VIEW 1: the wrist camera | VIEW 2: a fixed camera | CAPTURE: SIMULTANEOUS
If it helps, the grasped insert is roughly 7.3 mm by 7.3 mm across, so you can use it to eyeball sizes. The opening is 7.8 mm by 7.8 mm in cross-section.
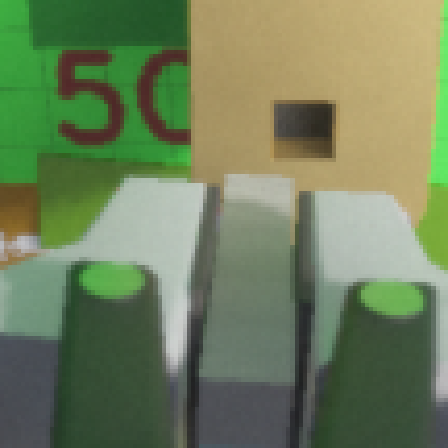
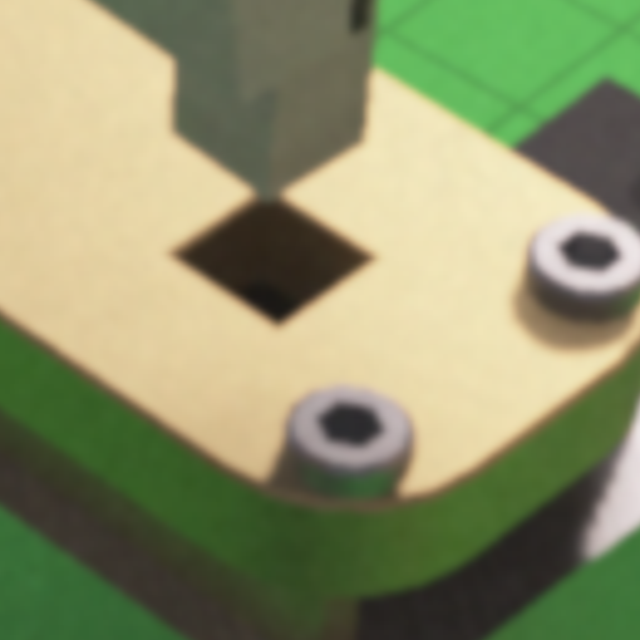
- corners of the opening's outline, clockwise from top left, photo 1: (272, 102), (335, 103), (333, 160), (272, 159)
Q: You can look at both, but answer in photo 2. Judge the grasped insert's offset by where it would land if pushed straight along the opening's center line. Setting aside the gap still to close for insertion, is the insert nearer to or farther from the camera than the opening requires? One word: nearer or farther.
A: nearer
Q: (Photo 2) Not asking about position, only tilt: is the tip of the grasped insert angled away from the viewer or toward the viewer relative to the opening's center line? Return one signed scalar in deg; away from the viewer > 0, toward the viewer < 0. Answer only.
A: 0.0
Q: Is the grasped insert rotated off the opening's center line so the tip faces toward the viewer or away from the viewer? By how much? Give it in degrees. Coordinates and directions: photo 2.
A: 0.0 deg
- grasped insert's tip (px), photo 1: (257, 205)
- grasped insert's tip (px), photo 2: (267, 137)
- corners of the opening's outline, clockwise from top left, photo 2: (171, 253), (267, 189), (373, 257), (278, 324)
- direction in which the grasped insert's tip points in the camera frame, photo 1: [0.03, -0.33, 0.94]
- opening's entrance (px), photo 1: (303, 131)
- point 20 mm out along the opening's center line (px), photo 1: (306, 207)
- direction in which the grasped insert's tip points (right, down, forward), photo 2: [-0.02, 0.81, 0.59]
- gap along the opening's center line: 13.5 mm
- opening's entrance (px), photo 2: (272, 255)
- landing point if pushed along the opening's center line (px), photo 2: (252, 330)
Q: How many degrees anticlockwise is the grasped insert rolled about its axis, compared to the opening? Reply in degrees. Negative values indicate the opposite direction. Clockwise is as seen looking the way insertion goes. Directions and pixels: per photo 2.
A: -3.1
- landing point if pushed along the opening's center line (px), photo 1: (261, 154)
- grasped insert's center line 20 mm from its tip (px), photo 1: (251, 303)
